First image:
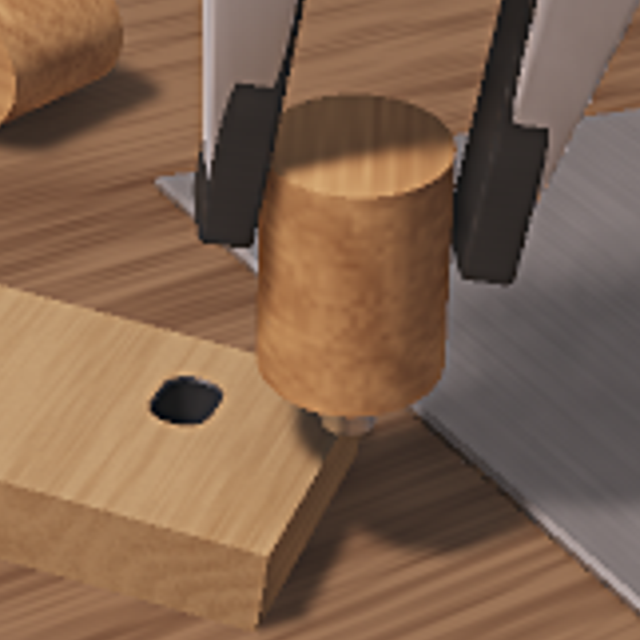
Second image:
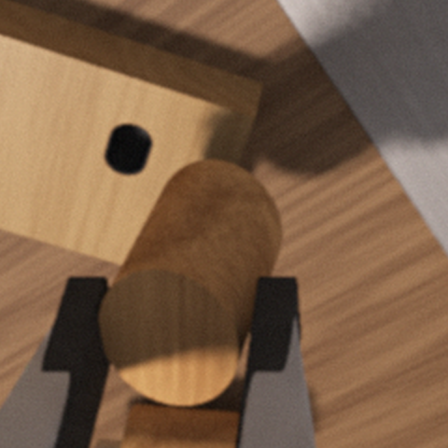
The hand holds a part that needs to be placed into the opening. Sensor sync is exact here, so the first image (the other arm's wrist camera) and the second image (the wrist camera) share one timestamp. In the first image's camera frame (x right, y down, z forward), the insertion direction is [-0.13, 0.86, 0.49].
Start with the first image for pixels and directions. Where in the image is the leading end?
[348, 413]
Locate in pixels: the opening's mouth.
[186, 400]
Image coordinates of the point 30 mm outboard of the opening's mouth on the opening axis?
[224, 127]
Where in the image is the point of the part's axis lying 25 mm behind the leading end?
[356, 179]
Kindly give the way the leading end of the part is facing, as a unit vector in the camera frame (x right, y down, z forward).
[-0.01, 0.88, 0.47]
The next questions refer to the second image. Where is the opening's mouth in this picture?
[128, 149]
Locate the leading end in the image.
[231, 199]
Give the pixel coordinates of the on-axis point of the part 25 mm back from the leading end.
[177, 319]
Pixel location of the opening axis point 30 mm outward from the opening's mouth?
[71, 296]
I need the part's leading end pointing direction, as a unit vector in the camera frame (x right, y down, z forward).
[0.17, -0.54, 0.82]
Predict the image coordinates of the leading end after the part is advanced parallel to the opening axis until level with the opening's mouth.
[235, 184]
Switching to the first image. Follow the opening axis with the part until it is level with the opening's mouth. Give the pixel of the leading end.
[343, 444]
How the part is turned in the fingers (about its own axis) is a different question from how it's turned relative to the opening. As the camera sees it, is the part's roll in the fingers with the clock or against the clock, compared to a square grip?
with the clock
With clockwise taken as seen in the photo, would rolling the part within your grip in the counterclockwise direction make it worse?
No
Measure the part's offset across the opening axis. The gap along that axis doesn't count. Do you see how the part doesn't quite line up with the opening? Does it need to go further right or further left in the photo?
It needs to go further left.
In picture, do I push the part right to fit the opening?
No
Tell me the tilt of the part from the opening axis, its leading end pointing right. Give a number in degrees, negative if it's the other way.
7
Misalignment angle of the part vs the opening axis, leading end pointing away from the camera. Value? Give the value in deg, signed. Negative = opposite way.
-1
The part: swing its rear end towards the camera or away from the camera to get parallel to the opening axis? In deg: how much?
towards, 1°
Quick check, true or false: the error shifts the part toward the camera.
True
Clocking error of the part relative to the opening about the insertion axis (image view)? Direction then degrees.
CCW 14 deg
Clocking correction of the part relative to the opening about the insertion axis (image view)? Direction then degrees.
CW 14 deg
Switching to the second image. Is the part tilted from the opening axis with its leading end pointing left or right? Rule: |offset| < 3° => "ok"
right
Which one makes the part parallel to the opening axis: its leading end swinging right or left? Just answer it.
left
